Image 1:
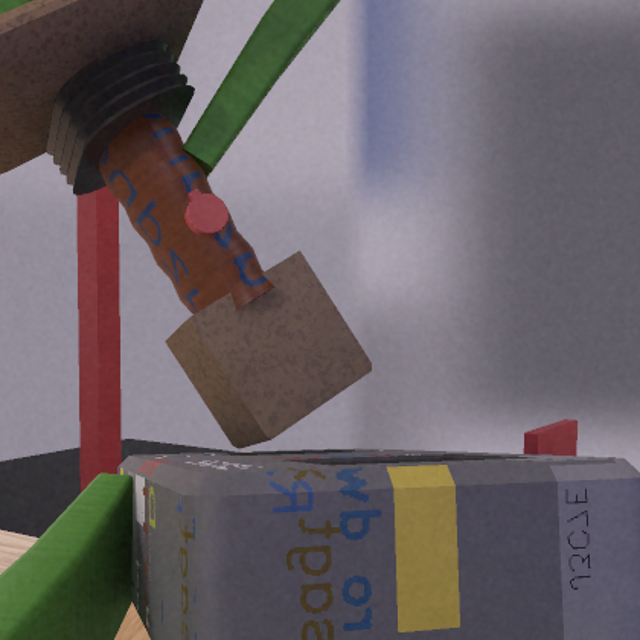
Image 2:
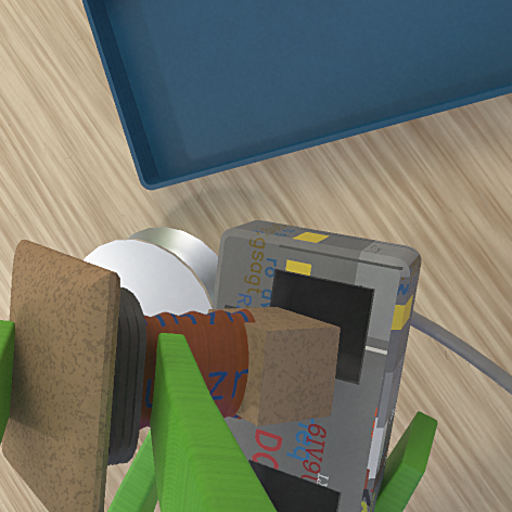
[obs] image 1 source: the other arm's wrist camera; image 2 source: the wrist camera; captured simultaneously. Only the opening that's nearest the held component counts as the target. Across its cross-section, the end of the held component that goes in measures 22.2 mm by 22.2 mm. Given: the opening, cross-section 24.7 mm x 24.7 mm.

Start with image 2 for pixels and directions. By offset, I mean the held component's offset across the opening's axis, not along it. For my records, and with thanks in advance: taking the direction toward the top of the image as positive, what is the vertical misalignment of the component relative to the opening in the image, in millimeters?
-7.1 mm

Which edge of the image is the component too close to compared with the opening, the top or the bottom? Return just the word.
bottom

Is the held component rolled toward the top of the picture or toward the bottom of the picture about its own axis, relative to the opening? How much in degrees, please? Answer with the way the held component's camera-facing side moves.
up, 5 degrees

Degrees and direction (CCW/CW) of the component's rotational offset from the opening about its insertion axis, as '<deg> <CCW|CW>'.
5 CCW

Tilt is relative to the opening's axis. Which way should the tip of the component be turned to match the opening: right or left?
Left

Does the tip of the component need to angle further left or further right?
Further left

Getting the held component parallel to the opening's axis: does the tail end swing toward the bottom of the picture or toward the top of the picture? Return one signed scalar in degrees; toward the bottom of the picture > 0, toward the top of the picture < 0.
+5

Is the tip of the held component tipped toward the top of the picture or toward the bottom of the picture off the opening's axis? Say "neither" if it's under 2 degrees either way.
down
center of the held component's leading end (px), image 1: (303, 411)
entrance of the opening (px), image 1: (294, 452)
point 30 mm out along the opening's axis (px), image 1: (290, 287)
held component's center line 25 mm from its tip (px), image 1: (225, 289)
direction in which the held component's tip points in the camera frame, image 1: [0.54, 0.84, 0.05]
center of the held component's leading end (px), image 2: (304, 358)
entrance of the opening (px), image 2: (316, 325)
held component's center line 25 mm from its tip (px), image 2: (226, 365)
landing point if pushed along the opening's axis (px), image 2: (312, 351)
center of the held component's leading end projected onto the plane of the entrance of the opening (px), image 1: (304, 452)

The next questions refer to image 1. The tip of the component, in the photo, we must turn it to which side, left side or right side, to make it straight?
left
